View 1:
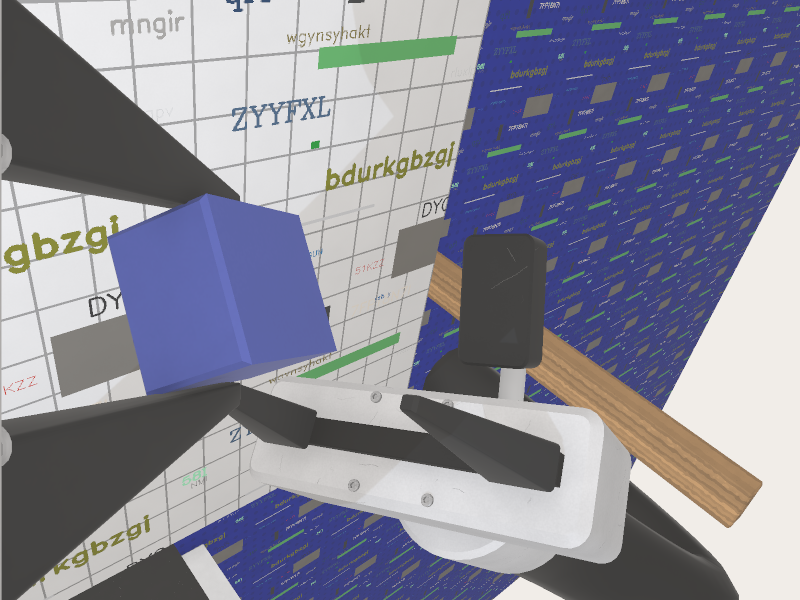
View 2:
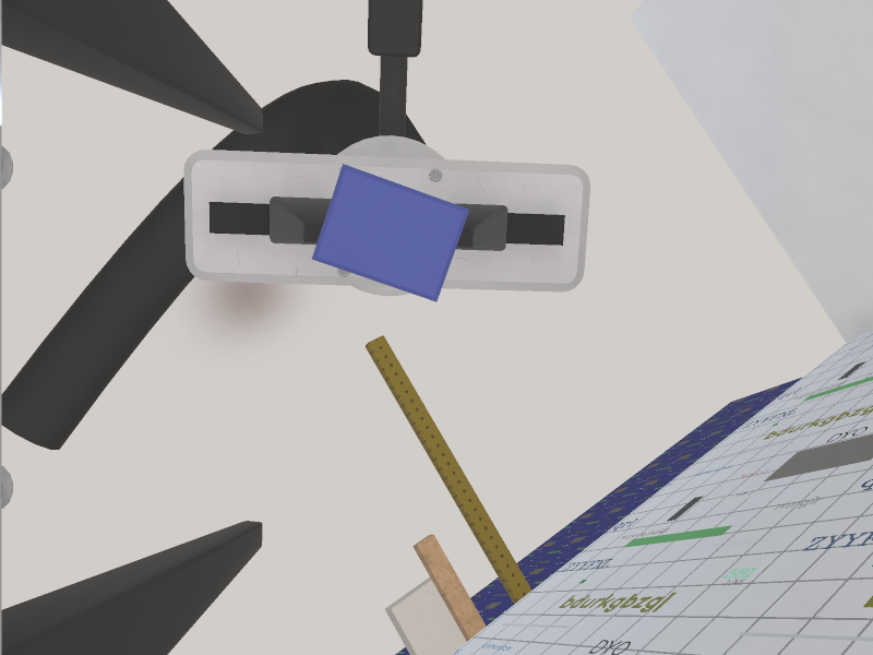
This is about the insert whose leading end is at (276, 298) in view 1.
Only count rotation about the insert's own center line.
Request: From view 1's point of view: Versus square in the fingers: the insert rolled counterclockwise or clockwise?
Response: counterclockwise

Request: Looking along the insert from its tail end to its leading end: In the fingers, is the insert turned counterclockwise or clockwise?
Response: counterclockwise
